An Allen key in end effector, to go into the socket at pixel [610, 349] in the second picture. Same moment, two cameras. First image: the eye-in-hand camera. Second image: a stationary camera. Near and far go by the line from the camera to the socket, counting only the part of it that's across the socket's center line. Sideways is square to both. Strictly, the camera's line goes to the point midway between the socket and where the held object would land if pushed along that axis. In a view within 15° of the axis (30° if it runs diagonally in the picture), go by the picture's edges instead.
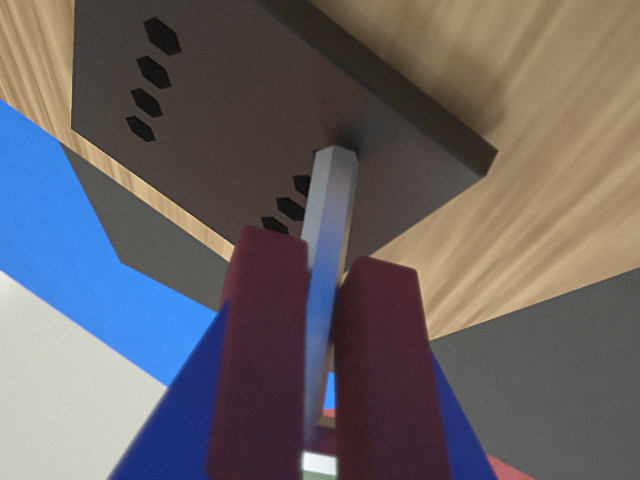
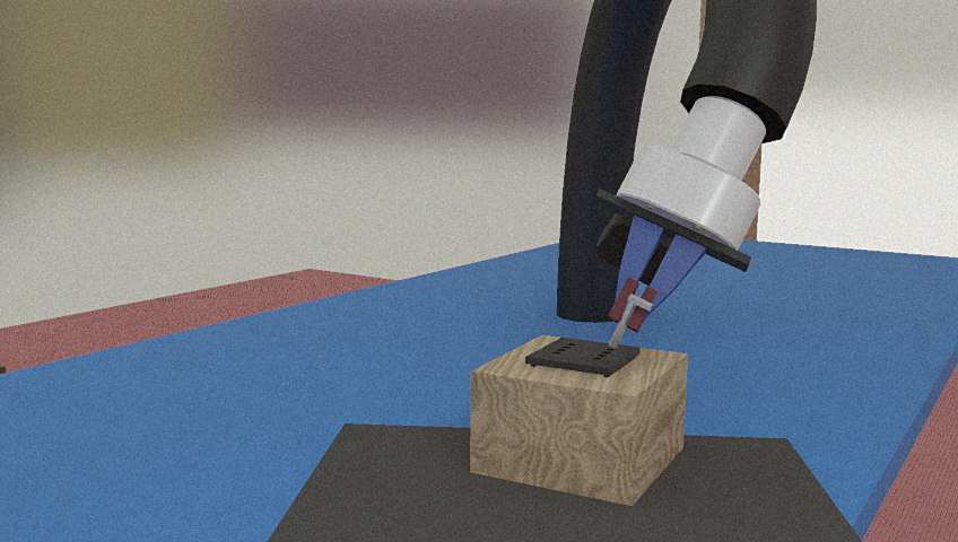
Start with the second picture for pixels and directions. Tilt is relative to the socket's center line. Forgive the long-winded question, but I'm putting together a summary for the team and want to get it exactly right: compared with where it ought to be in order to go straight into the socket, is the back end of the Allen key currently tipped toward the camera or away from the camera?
Toward
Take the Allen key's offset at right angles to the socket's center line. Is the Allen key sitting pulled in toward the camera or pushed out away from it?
Pushed out away from the camera, 3.9 mm.
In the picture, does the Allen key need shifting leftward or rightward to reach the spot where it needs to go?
It needs shifting leftward.
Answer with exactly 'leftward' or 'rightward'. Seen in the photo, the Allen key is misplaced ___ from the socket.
rightward
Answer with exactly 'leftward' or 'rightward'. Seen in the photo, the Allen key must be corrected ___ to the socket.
leftward
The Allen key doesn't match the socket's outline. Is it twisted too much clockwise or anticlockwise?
anticlockwise
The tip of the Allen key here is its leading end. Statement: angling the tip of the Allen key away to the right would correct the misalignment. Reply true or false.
true
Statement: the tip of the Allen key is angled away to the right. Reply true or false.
false
